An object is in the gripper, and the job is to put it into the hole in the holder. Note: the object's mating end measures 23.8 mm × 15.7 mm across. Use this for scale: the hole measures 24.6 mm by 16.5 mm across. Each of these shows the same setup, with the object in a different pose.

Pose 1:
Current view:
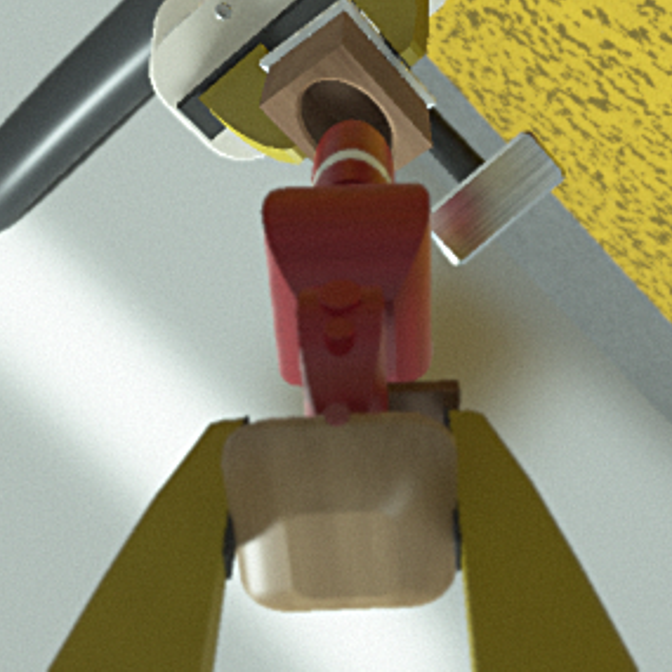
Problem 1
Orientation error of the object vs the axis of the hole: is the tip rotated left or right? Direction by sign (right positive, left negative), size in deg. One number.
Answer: 0
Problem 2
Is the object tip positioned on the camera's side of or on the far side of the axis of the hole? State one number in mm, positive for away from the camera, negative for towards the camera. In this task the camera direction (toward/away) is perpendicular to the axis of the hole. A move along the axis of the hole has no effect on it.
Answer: -2.5
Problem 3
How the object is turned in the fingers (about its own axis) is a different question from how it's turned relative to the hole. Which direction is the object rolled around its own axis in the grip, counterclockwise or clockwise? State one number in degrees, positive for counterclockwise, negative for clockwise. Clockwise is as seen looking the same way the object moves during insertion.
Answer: 0
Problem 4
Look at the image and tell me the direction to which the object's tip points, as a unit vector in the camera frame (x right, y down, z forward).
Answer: [-0.02, -0.47, 0.88]

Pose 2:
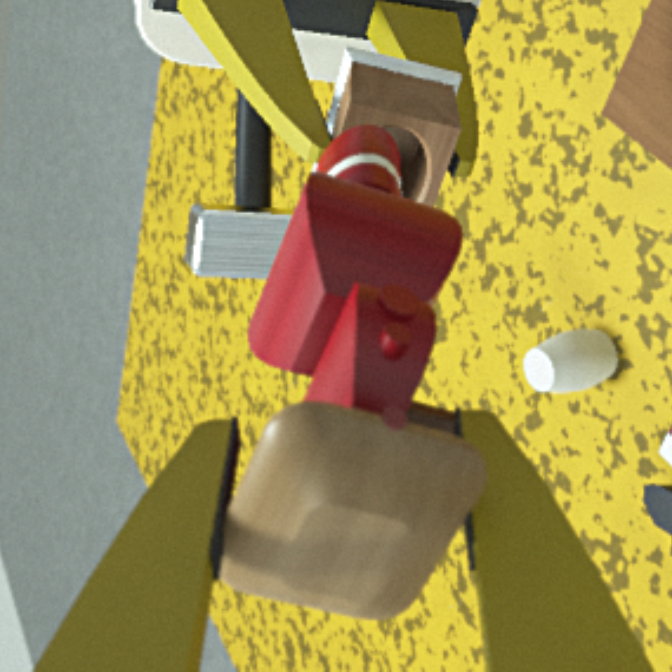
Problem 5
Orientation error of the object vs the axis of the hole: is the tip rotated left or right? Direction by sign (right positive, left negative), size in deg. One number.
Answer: 0
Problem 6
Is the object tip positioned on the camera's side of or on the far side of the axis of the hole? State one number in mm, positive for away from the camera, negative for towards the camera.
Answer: -6.7
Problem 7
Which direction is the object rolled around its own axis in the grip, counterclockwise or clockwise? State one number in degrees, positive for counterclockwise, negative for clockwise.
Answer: -23
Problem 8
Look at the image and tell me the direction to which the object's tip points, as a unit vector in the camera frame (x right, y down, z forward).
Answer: [-0.02, -0.46, 0.89]

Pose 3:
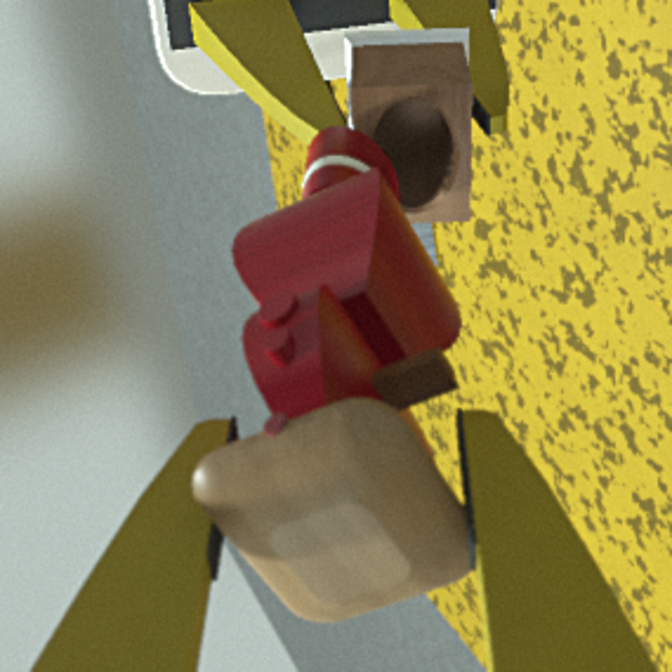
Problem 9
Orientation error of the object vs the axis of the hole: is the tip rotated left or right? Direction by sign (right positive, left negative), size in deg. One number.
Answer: 0
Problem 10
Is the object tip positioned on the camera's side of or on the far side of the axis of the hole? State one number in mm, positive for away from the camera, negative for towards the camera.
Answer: +2.1
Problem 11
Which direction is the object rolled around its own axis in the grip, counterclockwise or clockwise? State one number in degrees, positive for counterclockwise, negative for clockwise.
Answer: +25
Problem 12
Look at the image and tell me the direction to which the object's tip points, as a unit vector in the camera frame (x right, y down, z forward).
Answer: [-0.02, -0.46, 0.89]

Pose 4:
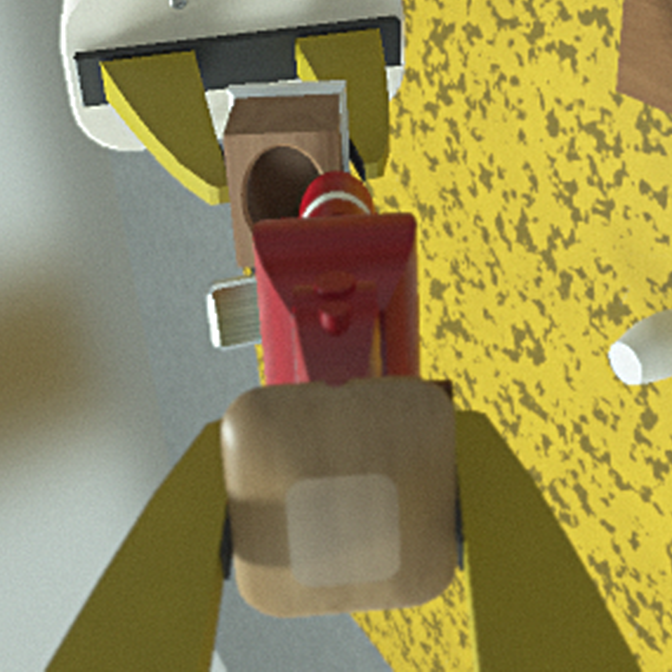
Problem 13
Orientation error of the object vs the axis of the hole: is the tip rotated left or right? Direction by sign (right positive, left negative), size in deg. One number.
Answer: -1
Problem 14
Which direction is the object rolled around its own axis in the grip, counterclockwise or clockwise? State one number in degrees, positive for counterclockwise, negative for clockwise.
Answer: 0
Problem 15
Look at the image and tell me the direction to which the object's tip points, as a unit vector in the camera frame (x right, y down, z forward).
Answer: [-0.07, -0.29, 0.95]

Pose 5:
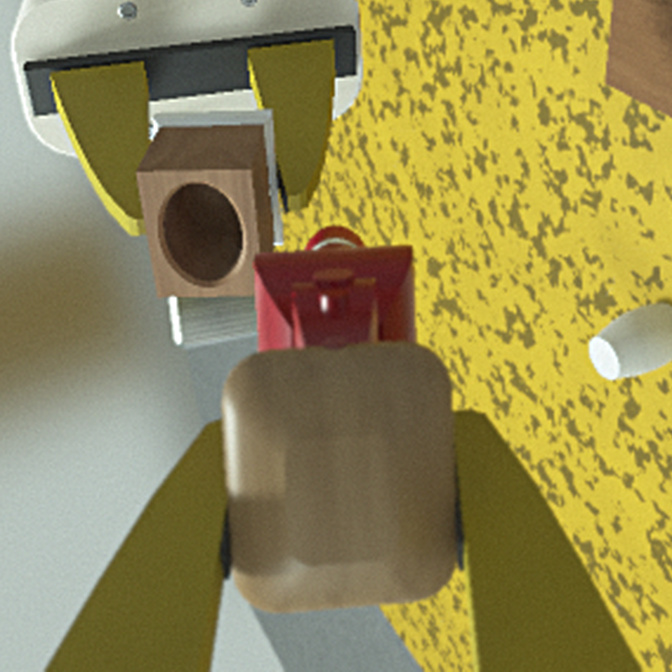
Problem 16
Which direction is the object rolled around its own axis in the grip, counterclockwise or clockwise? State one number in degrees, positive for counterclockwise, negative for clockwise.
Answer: 0
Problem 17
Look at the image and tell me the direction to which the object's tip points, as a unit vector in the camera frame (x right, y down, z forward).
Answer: [-0.07, -0.10, 0.99]

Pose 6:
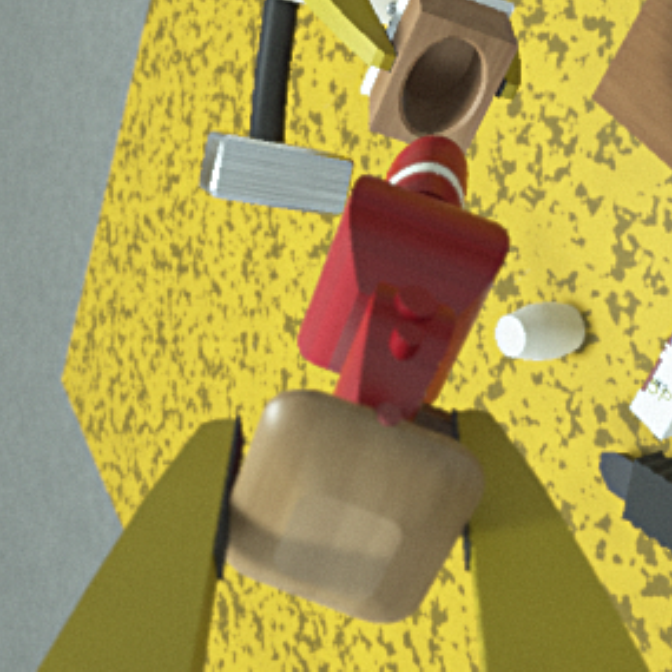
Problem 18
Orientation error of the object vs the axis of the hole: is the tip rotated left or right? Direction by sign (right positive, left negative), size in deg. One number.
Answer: +10
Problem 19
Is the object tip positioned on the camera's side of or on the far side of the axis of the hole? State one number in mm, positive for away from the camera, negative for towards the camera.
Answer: +4.5
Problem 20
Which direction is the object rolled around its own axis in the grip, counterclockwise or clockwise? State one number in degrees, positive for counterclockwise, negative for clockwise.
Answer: -20
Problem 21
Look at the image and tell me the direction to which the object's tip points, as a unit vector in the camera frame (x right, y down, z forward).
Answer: [0.15, -0.42, 0.89]

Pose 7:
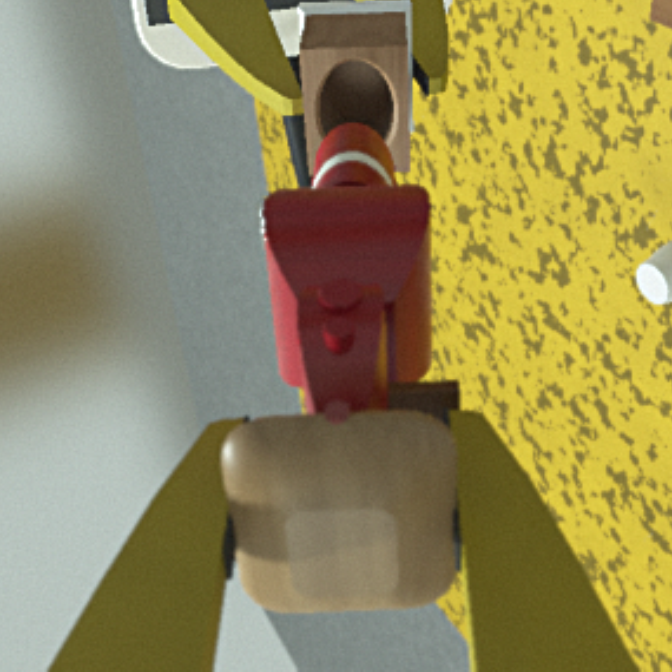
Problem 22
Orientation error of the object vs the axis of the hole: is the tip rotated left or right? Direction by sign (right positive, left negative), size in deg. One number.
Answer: 0
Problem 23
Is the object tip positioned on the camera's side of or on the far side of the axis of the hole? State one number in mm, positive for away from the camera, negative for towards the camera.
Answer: 0.0
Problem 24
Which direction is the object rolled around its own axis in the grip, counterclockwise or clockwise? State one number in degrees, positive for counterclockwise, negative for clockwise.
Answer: 0
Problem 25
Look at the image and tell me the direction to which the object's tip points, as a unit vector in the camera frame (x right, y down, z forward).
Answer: [-0.02, -0.46, 0.89]

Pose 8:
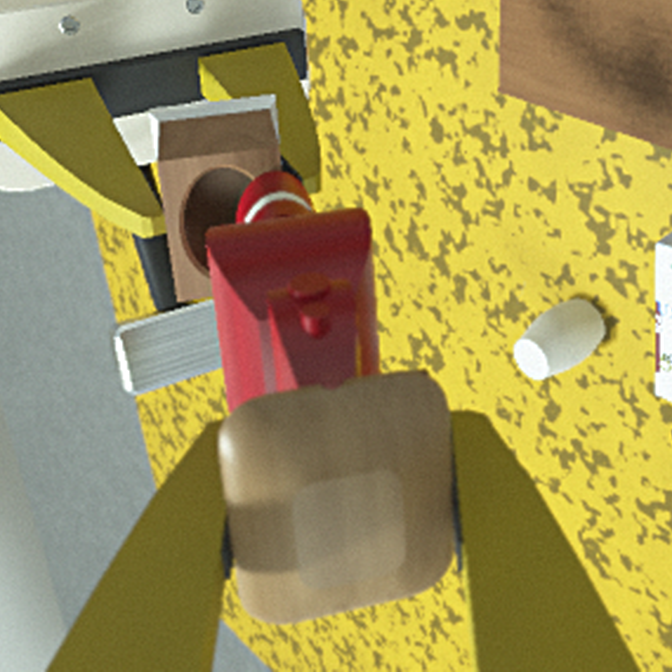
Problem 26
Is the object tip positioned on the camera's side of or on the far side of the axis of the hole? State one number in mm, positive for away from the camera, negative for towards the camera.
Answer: +1.1
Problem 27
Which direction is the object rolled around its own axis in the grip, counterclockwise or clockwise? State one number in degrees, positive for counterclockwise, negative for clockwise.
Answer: +1
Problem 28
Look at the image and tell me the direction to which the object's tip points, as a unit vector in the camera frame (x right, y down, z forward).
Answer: [-0.22, -0.30, 0.93]
